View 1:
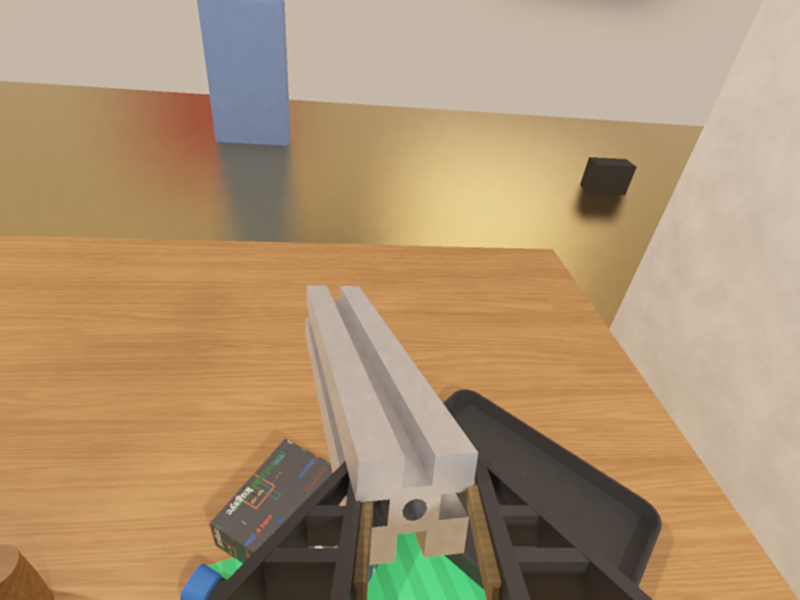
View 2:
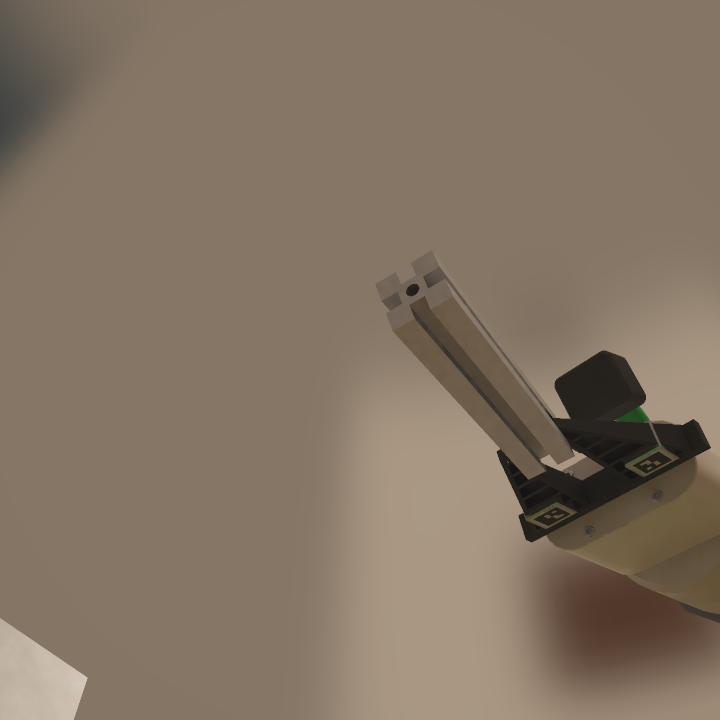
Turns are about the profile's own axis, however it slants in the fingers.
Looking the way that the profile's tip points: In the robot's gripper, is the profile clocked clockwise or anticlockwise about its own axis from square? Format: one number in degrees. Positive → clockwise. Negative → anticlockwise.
4.9
